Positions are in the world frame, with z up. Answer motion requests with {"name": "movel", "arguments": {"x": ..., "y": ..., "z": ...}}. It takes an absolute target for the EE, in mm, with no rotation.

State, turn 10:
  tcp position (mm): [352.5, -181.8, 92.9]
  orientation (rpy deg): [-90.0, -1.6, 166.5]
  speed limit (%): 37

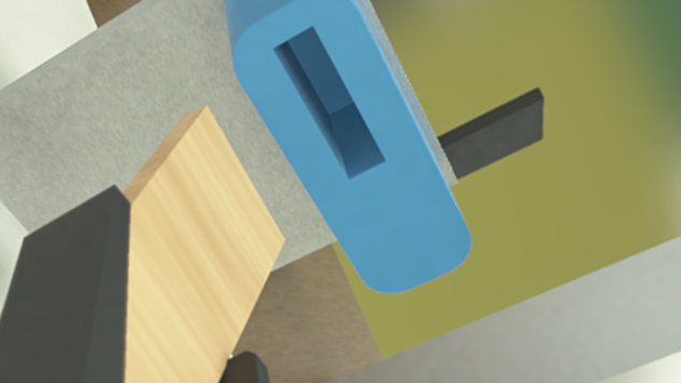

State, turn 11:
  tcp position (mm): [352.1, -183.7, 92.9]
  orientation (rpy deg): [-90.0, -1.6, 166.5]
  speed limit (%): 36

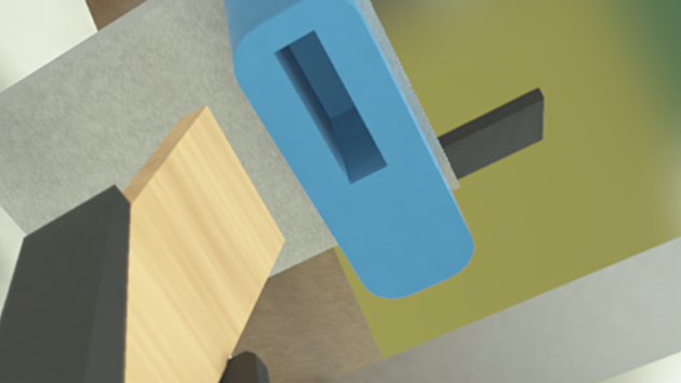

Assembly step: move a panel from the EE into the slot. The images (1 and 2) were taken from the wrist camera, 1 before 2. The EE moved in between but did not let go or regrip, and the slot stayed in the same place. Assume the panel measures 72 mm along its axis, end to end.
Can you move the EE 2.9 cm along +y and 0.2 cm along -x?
{"name": "movel", "arguments": {"x": 350.1, "y": -154.7, "z": 92.9}}

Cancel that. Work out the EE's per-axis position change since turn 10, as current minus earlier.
[-0.4, -1.9, 0.0]
